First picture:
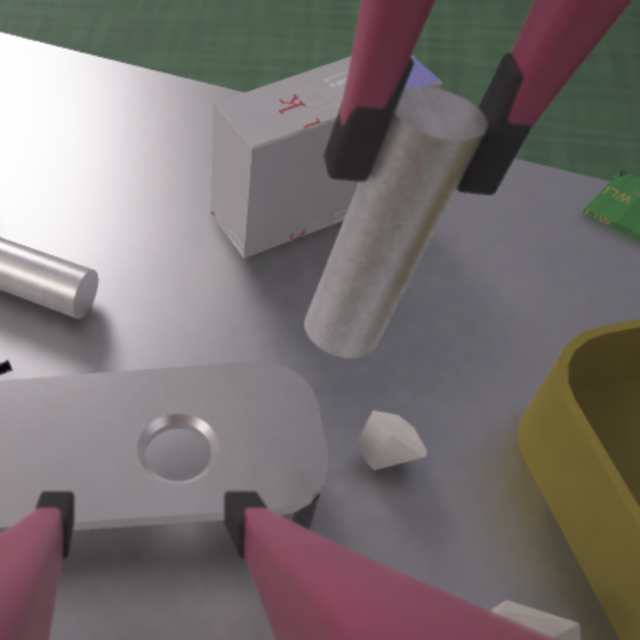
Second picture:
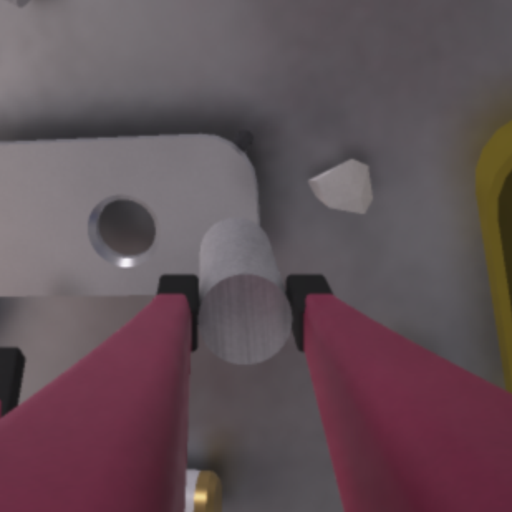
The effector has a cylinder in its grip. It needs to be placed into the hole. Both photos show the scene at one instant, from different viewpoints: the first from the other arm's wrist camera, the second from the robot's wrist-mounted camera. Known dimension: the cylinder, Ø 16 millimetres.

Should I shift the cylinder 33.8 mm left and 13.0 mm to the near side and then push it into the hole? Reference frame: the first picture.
No. Tilt the cylinder's back end 9° left and 7° to the near side, pivoting on its tip. Then make that move, and guide it straight in.
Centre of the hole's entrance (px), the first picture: (177, 448)
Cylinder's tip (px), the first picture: (341, 330)
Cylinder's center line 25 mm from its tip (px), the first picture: (382, 238)
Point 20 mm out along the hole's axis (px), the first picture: (176, 403)
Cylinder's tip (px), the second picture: (235, 252)
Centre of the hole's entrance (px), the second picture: (123, 231)
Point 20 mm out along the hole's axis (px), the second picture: (103, 254)
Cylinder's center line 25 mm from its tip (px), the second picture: (239, 280)
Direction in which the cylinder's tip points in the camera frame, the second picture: [0.00, -0.15, 0.99]
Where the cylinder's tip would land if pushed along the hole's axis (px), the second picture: (254, 209)
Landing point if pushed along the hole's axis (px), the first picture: (319, 420)
